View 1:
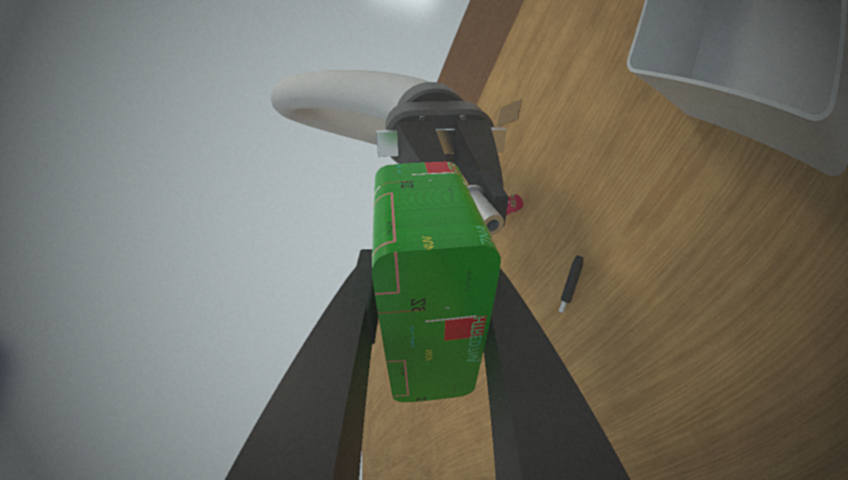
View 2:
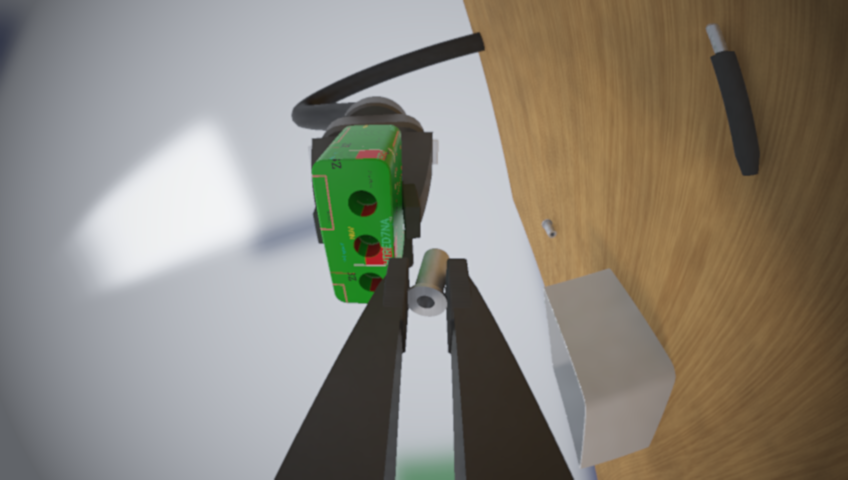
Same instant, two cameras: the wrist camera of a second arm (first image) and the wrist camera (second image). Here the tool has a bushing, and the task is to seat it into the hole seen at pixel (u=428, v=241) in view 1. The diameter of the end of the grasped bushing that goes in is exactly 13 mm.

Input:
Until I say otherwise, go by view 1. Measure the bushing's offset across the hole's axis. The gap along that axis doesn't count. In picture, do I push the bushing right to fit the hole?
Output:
No
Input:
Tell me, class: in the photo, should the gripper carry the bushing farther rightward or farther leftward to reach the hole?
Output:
It should carry it farther leftward.
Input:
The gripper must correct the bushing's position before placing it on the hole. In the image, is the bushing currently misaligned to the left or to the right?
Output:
To the right
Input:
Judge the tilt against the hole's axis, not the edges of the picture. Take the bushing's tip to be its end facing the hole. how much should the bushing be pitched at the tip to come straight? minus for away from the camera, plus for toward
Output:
+4°
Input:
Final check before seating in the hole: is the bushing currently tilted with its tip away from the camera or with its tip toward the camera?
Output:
It is tilted with its tip 4° away from the camera.
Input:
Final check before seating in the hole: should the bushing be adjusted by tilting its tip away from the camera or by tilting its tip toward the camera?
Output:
It should be adjusted by tilting its tip 4° toward the camera.
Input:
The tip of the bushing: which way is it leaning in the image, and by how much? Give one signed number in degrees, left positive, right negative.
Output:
-9°
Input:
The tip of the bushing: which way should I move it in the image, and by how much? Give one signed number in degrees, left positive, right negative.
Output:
9°
